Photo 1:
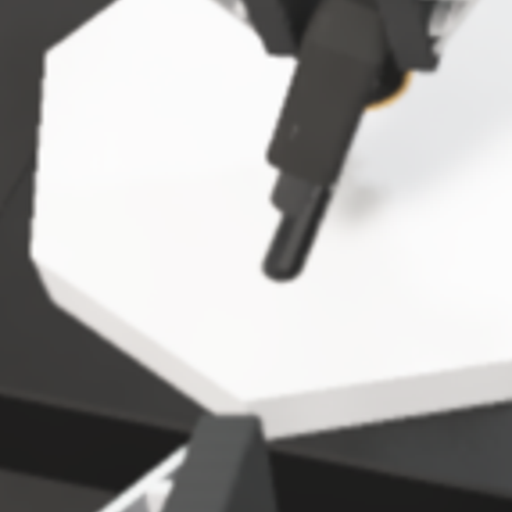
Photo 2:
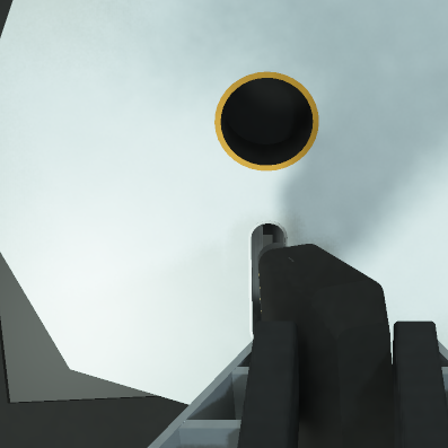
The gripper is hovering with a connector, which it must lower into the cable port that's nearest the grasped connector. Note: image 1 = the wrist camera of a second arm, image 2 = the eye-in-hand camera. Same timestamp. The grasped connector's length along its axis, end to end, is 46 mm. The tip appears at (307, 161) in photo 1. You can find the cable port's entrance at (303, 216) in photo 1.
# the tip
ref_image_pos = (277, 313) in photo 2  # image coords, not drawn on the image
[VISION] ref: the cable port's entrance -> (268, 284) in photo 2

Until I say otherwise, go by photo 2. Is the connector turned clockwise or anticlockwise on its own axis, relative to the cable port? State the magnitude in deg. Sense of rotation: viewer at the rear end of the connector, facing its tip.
1° anticlockwise
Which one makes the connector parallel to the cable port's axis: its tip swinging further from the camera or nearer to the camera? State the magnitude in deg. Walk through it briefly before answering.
Tip at (277, 313)
30 mm back along its center line: (330, 363)
If it were straight, that would be at (282, 403)
The difference has a component of 30.5 px nearer to the camera
At about 5.0 px/mm, that's 30.5 / 5.0 = 6.1 mm
Its rear end leans asin(6.1 / 30) = 12° that way, so its tip points further from the camera
Answer: 12° nearer
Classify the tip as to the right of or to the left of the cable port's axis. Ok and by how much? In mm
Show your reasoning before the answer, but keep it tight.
Tip at (277, 313), cable port at (268, 284)
Gap along the axis ≈ 15.5 mm
Pushed straight in, it lands at (275, 277)
Its miss has a component of 7.9 px to the right
Scale that way ≈ 4.49 px/mm
Offset = 7.9 / 4.49 = 1.8 mm
Answer: 1.8 mm right
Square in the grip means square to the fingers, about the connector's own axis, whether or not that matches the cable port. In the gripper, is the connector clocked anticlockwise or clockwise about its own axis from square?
Anticlockwise
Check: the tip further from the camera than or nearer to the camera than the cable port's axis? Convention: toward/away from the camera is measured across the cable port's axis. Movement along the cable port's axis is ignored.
Nearer
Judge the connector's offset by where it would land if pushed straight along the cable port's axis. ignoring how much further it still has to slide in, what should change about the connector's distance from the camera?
make it farther
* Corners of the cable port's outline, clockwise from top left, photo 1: (309, 153), (345, 160), (296, 284), (257, 276)
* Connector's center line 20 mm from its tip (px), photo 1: (336, 82)
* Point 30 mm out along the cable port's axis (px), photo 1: (286, 115)
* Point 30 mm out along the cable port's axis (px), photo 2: (270, 361)
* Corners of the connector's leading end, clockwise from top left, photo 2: (256, 246), (289, 241), (298, 378), (265, 385)
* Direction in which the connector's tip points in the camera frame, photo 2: [-0.38, -0.07, 0.92]
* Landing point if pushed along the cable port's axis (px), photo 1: (314, 210)
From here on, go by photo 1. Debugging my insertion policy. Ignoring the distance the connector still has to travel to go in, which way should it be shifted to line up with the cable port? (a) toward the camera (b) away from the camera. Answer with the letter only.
a
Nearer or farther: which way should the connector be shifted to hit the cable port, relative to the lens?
Nearer
